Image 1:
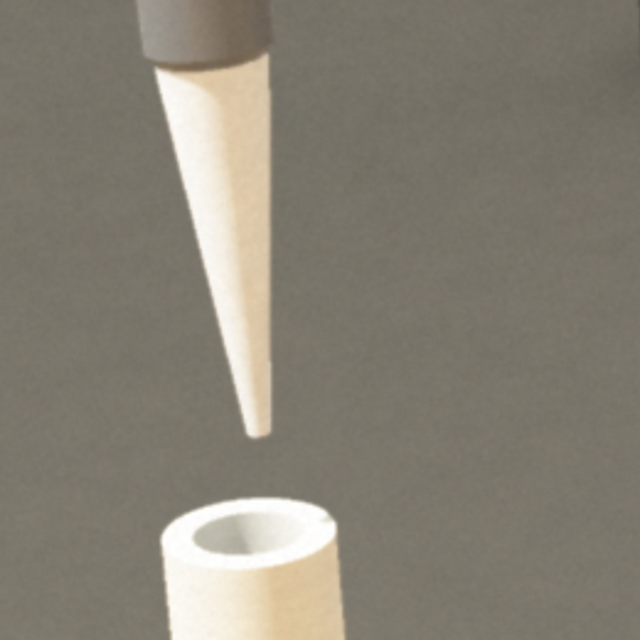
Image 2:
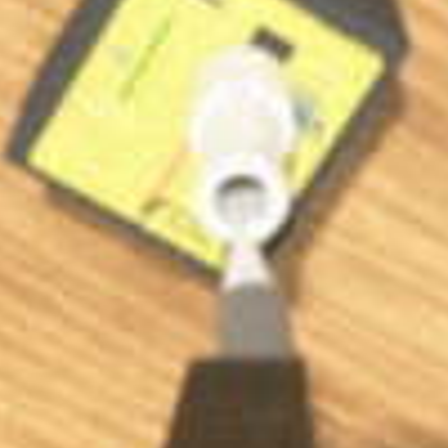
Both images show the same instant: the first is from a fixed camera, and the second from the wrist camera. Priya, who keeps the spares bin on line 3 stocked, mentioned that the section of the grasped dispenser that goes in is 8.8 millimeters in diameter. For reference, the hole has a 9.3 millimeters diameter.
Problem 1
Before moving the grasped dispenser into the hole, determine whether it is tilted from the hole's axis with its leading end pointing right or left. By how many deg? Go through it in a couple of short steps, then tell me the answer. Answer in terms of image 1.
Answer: Leading end at (259, 432)
30 mm back along its center line: (212, 66)
If it were straight, that would be at (226, 68)
The difference has a component of 13.5 px left
At about 13.06 px/mm, that's 13.5 / 13.06 = 1.0 mm
Its tail end leans asin(1.0 / 30) = 2° that way, so its leading end points right
Answer: right, 2°
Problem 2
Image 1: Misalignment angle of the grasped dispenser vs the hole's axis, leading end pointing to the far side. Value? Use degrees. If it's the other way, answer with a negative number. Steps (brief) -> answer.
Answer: If it were straight, the grasped dispenser would be seen about 69° from end-on
It's seen about 71° from end-on
Its tail end leans 71 - 69 = 2° to the far side, so its leading end points to the near side
Answer: -2
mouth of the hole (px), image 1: (248, 533)
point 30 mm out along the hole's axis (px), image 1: (215, 176)
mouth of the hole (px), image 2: (241, 199)
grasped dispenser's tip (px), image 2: (241, 230)
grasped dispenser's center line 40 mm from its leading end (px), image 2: (255, 342)
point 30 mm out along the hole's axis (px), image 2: (241, 279)
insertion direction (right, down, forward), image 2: [-0.04, -0.38, 0.92]
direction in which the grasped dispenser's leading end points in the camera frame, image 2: [-0.09, -0.35, 0.93]
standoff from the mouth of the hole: 8.5 mm
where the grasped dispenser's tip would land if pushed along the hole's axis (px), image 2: (241, 209)
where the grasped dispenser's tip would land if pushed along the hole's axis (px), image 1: (268, 530)
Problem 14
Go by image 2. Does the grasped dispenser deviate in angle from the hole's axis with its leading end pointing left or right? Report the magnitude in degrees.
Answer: left, 3°
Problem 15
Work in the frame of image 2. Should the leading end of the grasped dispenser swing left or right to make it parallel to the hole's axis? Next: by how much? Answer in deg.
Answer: right, 3°
